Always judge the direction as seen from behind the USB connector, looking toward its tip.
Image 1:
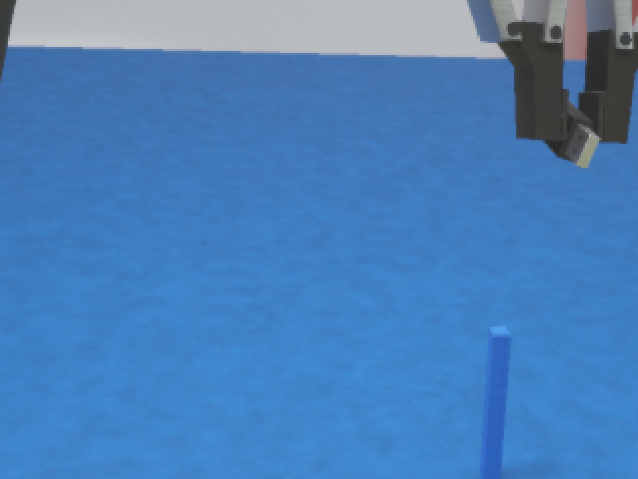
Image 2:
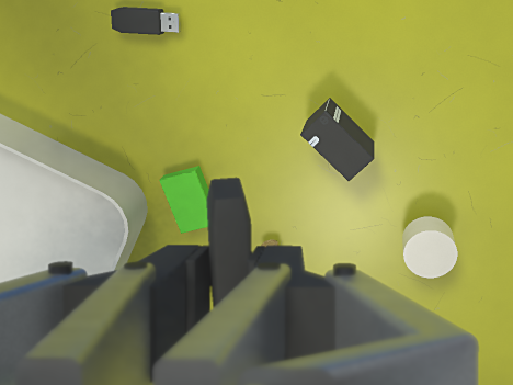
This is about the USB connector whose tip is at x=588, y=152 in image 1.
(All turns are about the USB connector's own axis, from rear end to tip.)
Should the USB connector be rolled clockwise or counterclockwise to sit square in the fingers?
Clockwise

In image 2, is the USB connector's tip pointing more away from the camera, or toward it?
Away

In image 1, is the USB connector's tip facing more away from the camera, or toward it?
Toward
